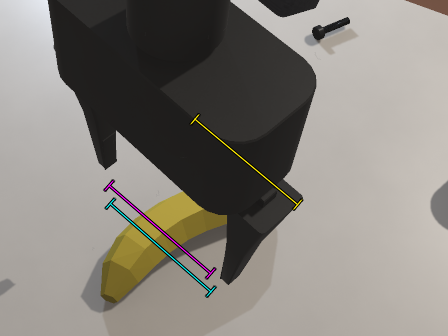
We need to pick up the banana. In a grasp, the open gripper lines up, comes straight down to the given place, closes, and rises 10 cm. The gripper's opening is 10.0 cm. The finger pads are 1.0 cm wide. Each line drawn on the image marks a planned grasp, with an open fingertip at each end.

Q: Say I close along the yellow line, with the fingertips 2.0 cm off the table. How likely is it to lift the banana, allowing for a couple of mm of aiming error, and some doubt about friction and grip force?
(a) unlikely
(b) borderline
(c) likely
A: a
